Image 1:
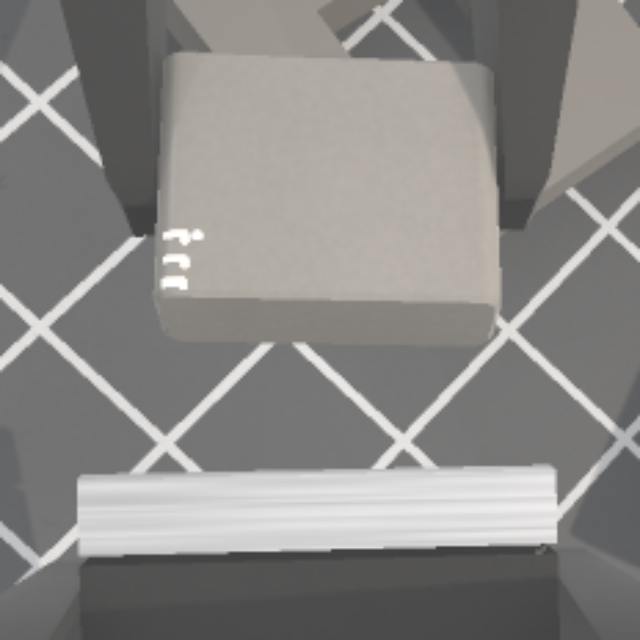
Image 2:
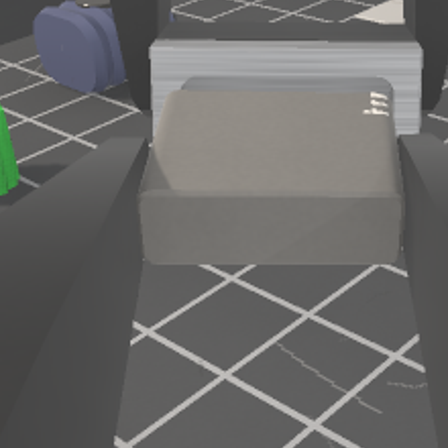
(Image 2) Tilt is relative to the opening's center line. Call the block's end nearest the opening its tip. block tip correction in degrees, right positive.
-2
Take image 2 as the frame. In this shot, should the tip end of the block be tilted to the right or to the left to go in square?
It should be tilted to the left.
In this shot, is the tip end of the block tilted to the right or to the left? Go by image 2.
It's tilted to the right.
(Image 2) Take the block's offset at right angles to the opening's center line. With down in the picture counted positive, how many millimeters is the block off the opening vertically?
-2.1 mm
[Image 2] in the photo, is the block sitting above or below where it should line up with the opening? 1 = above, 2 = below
1
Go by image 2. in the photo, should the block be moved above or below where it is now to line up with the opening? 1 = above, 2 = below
2
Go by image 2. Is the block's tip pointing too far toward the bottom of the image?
No
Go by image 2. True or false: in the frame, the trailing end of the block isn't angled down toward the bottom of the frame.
False
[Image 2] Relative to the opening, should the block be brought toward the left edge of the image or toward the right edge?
It should be brought toward the right edge.
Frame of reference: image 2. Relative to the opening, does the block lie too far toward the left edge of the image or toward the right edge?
It lies too far toward the left edge.
